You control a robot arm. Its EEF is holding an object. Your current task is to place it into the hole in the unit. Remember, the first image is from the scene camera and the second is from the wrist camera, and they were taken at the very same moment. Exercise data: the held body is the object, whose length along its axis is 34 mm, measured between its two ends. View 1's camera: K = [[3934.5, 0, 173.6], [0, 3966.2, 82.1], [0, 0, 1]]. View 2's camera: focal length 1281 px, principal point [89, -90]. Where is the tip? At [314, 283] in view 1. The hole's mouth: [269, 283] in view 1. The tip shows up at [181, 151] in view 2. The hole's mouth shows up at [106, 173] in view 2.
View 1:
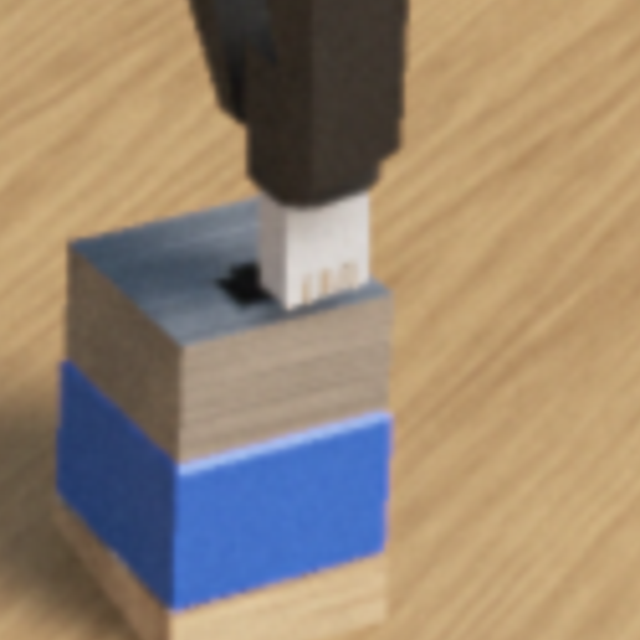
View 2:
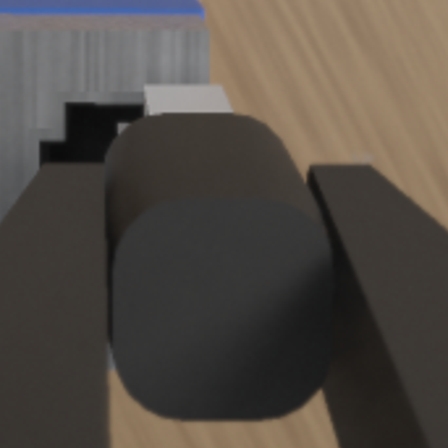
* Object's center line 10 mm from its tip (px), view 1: [313, 213]
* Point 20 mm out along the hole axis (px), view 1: [276, 137]
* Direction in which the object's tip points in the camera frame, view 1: [0.03, 0.87, 0.49]
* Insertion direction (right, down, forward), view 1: [-0.03, 0.90, 0.43]
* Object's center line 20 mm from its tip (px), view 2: [202, 231]
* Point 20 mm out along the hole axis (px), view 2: [100, 231]
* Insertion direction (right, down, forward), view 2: [0.03, -0.01, 1.00]
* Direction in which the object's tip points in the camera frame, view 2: [0.00, -0.09, 1.00]
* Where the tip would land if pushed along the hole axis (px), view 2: [180, 145]
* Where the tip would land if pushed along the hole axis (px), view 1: [313, 302]
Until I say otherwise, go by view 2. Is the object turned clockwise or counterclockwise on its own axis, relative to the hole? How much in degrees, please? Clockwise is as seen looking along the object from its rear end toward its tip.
0°
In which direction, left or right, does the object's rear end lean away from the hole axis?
Right
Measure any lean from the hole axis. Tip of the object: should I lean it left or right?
Right.
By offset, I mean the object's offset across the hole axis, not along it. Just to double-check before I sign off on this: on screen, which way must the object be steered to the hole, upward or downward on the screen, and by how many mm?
Downward, 2.4 mm
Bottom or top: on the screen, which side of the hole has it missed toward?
top
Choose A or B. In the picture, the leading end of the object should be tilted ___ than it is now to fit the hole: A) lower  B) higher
A
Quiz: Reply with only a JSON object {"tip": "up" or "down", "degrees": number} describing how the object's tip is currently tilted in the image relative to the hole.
{"tip": "up", "degrees": 5}
